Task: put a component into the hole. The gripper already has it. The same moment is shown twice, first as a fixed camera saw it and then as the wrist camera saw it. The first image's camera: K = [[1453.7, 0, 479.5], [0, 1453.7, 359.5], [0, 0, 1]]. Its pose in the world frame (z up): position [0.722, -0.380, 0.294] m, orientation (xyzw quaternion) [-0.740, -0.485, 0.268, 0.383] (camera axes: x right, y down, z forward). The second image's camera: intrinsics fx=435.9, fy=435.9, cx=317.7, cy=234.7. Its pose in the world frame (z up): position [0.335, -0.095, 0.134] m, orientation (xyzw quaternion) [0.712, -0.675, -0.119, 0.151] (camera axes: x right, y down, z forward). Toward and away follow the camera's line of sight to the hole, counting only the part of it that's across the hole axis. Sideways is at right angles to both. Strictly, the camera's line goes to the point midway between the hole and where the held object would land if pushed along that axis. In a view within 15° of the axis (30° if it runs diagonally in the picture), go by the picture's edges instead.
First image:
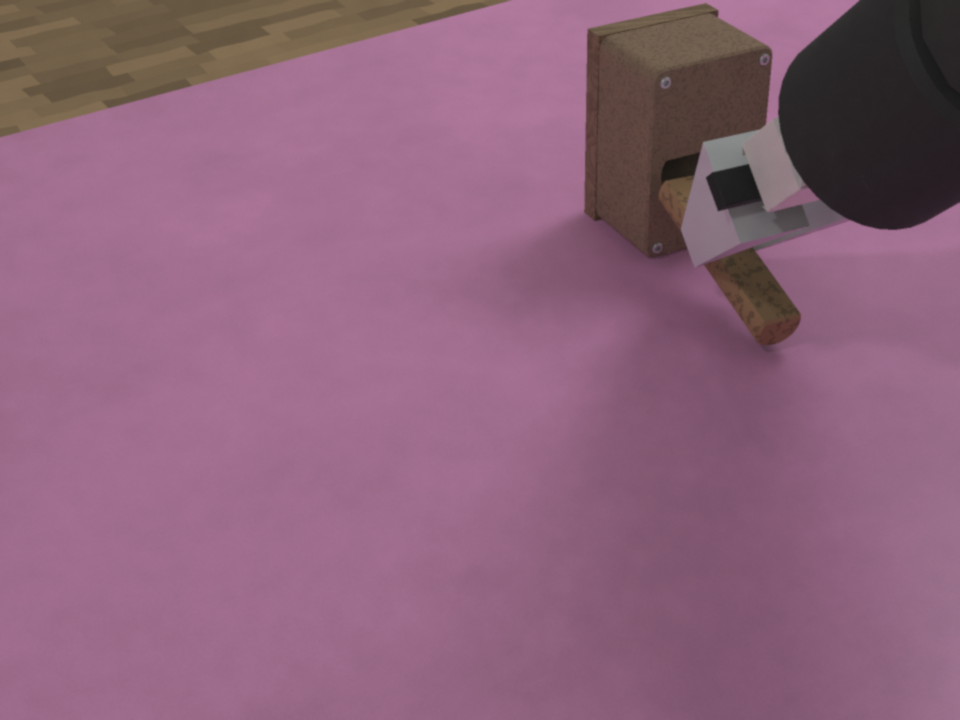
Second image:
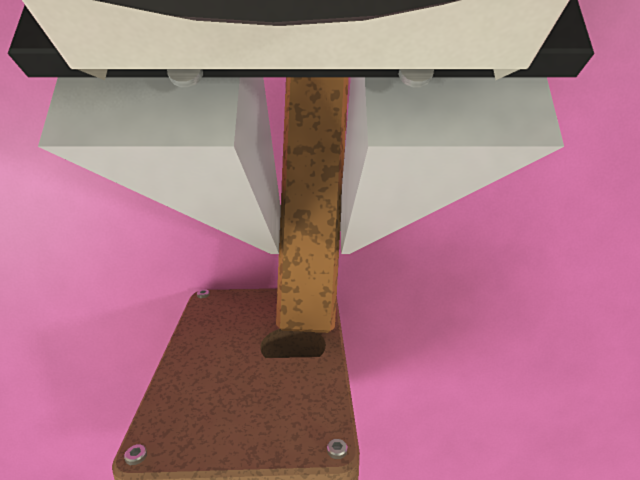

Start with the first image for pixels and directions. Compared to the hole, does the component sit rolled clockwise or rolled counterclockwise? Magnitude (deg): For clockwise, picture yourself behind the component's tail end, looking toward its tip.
2 degrees clockwise
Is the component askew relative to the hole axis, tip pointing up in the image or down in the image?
up
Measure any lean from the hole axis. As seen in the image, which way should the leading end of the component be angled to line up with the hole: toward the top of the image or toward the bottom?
bottom
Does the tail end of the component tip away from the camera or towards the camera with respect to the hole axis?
away
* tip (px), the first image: (678, 185)
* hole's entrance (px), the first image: (682, 170)
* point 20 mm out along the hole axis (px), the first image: (709, 189)
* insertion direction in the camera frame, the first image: [-0.44, -0.50, 0.75]
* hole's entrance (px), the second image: (293, 345)
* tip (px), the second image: (305, 327)
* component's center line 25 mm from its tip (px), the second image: (308, 253)
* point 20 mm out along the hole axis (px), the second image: (291, 291)
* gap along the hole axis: 3.7 mm
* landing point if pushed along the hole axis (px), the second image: (305, 336)
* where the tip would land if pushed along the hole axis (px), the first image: (673, 182)
